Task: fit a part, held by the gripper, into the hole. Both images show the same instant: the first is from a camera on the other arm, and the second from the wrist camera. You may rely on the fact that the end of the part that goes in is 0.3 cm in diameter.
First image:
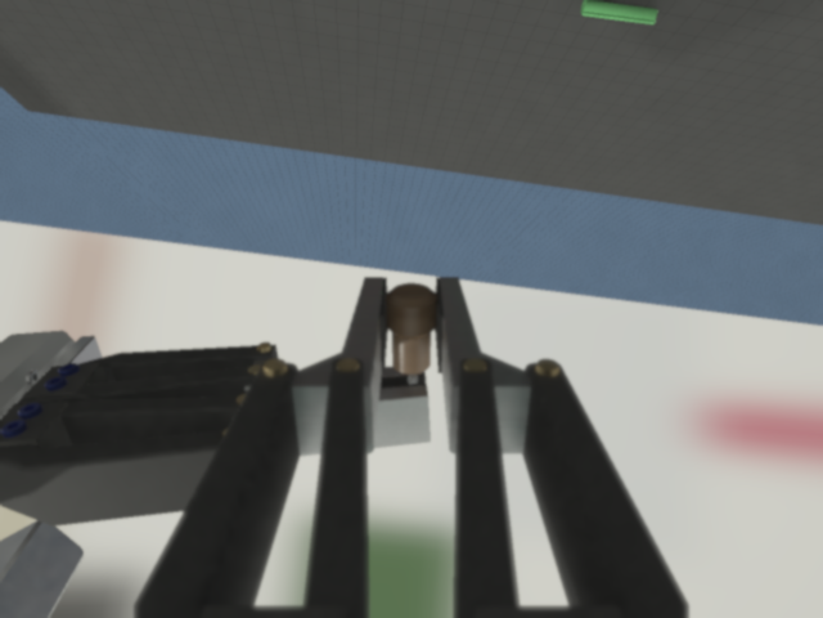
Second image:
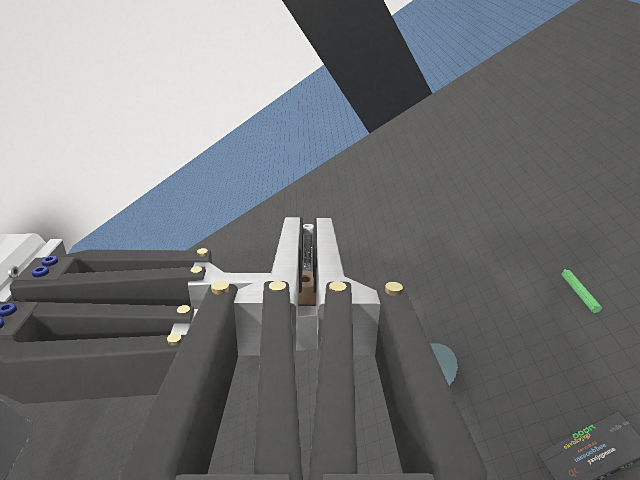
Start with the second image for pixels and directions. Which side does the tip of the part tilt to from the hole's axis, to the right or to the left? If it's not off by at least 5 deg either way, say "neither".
neither
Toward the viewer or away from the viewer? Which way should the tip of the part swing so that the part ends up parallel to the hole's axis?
Away
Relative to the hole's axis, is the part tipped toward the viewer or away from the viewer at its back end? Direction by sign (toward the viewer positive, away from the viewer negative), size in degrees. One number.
-3.3
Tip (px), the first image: [412, 375]
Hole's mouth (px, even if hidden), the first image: [411, 363]
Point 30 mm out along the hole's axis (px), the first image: [411, 441]
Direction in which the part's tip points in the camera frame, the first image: [-0.06, -0.89, -0.45]
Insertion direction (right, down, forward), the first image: [0.00, -0.89, -0.45]
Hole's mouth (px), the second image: [304, 278]
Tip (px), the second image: [307, 267]
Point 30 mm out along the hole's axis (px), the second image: [306, 210]
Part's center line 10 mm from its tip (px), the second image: [308, 244]
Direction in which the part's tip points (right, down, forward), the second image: [-0.02, 0.90, 0.44]
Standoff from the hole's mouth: 5.0 mm
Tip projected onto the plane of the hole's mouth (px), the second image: [307, 277]
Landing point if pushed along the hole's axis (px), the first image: [412, 361]
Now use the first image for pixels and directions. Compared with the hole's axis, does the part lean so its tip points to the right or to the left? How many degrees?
Hard to tell from this view: somewhere between 15.0 deg left and 16.0 deg right. A closer look or another angle would help.
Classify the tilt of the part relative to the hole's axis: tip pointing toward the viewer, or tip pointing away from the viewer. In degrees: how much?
Hard to tell from this view: probably between 23.0 deg toward and 9.0 deg away. A closer look or another angle would help.
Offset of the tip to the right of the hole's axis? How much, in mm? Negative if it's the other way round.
0.4
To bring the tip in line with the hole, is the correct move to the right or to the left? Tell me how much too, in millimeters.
Left, 0.4 mm
